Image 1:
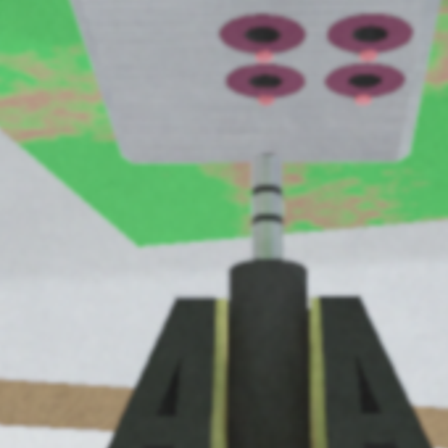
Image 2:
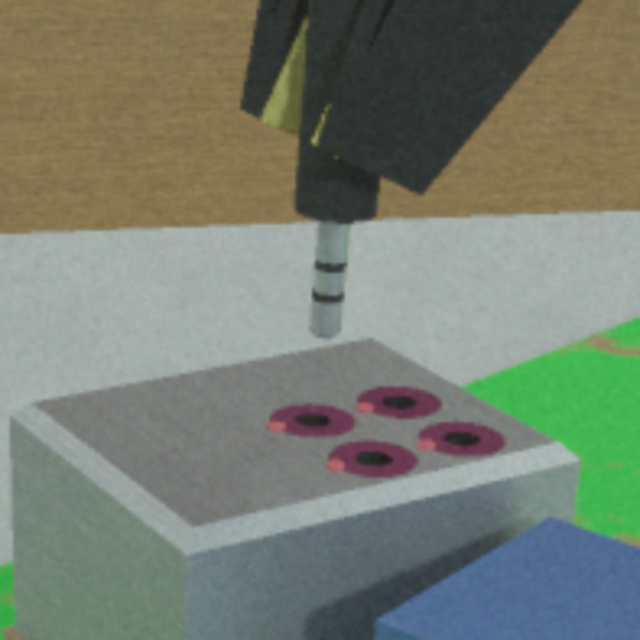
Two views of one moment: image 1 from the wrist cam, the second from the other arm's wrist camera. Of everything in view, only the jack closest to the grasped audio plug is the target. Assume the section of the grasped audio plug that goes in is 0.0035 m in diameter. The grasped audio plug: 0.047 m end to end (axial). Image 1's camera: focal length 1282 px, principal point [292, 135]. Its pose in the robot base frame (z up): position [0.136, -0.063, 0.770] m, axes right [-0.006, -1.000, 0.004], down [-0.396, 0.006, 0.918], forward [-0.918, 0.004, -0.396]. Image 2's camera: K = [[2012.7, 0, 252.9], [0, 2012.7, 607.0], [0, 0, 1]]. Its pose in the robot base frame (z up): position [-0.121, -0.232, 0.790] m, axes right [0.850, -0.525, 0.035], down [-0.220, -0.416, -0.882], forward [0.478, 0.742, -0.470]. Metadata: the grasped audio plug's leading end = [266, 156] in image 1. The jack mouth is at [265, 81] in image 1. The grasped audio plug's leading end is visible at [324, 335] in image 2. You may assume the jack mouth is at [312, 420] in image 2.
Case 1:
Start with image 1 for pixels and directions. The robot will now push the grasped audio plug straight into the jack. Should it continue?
Not yet. Shift the grasped audio plug 1 mm further from the camera. Then guide it straight in.
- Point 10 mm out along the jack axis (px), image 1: [265, 158]
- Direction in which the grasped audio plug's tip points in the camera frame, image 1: [-0.02, -0.91, 0.42]
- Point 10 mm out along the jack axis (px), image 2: [317, 336]
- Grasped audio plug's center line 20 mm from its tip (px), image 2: [340, 155]
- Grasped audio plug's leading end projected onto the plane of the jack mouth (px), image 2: [319, 420]
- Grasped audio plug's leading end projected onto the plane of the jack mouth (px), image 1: [267, 78]
